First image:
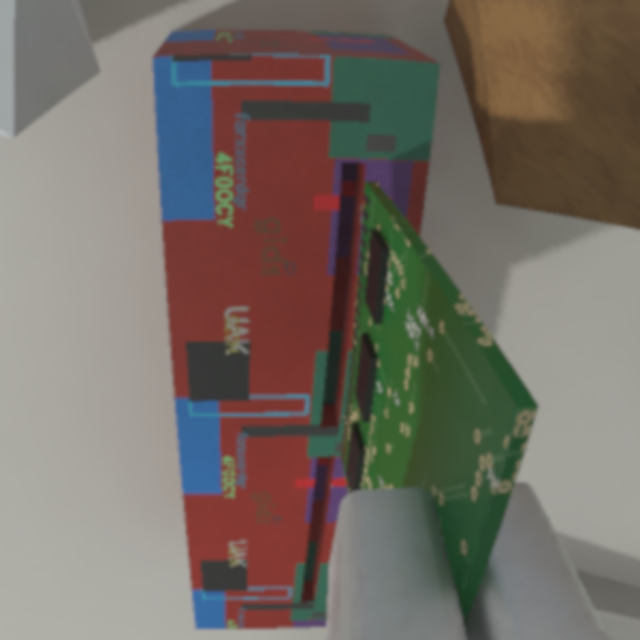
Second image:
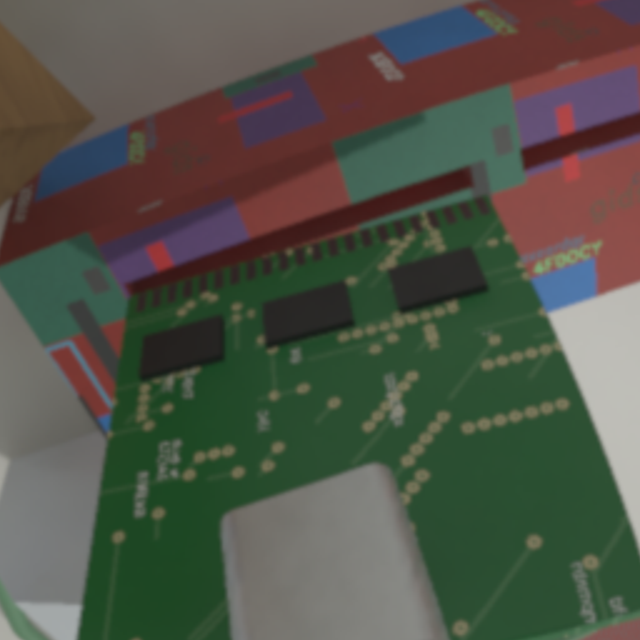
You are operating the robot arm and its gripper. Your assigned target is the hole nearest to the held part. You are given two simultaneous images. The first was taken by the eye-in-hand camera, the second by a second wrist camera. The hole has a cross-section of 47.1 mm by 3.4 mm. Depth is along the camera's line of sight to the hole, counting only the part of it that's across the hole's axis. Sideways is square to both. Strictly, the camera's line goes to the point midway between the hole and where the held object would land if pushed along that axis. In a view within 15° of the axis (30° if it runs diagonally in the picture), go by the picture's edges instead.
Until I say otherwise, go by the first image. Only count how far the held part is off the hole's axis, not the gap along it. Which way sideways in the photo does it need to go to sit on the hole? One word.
left

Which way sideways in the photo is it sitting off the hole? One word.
right

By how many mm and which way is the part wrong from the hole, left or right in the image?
1.4 mm right

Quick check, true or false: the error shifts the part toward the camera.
False

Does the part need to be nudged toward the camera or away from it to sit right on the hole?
Toward it

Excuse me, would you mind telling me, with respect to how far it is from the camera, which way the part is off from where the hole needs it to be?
Too far from the camera

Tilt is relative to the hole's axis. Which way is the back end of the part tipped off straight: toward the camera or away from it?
The back end is tipped toward the camera.

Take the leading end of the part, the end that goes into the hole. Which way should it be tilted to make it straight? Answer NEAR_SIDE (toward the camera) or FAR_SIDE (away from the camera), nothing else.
NEAR_SIDE

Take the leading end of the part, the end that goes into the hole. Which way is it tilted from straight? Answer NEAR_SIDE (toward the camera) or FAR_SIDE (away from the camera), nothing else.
FAR_SIDE
